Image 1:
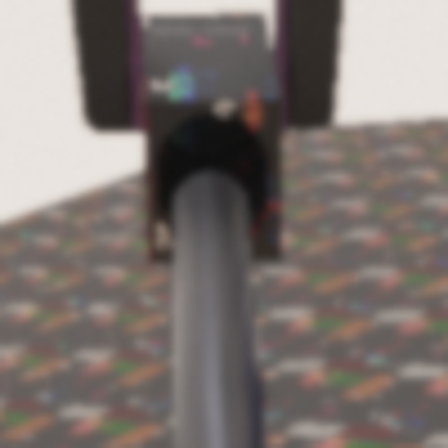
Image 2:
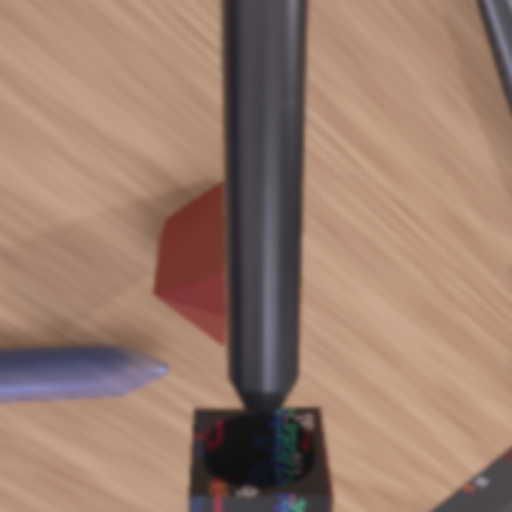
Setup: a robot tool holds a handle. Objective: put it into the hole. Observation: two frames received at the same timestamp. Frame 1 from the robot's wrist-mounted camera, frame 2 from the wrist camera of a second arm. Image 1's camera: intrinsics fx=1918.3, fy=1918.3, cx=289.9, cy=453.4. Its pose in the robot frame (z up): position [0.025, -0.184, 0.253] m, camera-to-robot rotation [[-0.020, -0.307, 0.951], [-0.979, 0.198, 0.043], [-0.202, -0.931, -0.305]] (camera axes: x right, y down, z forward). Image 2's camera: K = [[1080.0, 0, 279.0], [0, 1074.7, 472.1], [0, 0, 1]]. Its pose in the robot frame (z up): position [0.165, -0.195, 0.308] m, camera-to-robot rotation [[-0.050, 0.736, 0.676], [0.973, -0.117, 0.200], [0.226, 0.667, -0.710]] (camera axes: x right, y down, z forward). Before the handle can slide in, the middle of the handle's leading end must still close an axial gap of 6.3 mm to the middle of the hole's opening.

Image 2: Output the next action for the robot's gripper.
It's lined up and straight, so guide it straight in.
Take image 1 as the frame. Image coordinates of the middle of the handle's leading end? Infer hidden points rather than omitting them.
[210, 212]
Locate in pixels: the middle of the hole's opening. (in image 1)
[213, 183]
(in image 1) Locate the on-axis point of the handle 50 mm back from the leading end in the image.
[220, 407]
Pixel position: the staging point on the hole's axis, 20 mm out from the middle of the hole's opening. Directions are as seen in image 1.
[216, 247]
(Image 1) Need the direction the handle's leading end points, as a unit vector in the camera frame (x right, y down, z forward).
[-0.05, -0.47, 0.88]
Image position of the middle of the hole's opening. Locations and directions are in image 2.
[259, 448]
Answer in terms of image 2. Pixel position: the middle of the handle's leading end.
[262, 397]
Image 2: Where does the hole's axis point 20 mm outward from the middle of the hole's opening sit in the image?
[258, 289]
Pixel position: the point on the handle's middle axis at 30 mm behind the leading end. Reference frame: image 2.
[263, 133]
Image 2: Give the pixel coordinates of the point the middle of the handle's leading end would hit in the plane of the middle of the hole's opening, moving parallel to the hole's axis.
[262, 443]
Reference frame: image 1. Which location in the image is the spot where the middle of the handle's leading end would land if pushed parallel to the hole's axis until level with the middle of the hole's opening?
[209, 193]
